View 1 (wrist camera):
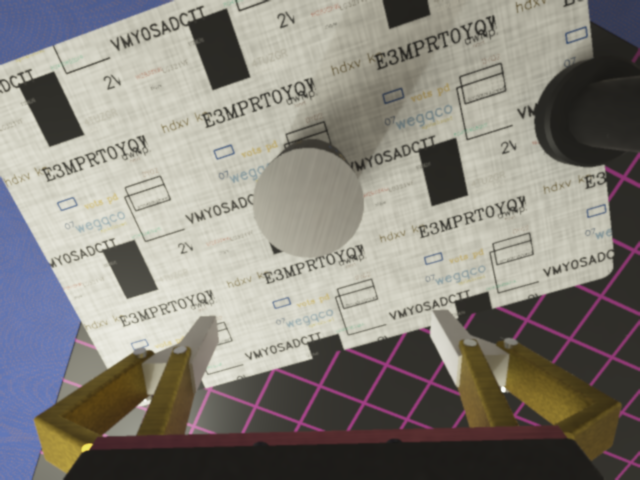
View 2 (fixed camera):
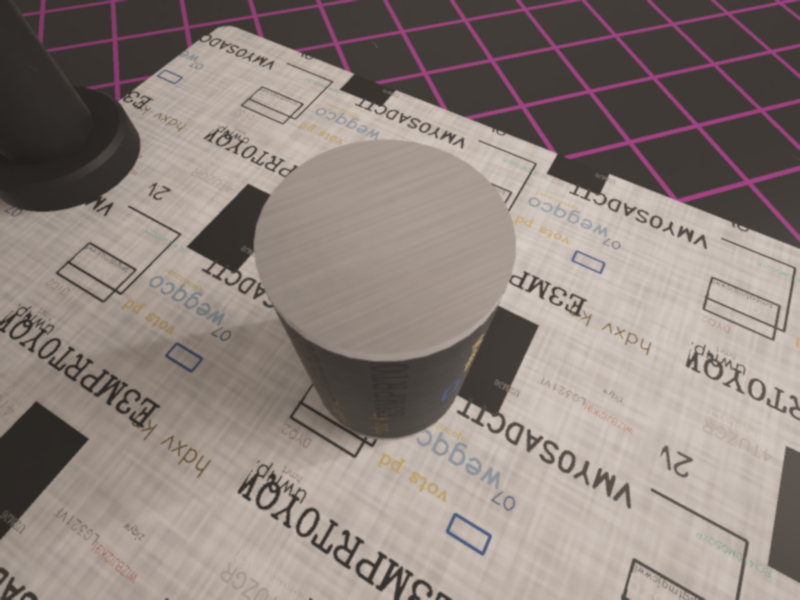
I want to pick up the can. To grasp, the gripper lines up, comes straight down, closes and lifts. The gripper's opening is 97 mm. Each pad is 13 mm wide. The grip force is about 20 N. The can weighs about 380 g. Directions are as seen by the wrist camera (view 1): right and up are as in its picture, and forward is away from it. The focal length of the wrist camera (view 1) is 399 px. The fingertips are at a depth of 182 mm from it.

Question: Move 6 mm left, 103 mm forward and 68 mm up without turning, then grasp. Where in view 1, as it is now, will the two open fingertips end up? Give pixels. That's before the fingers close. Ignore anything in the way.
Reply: (245, 200) and (381, 197)

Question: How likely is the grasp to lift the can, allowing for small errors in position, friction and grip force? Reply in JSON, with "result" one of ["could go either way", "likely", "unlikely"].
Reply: {"result": "likely"}
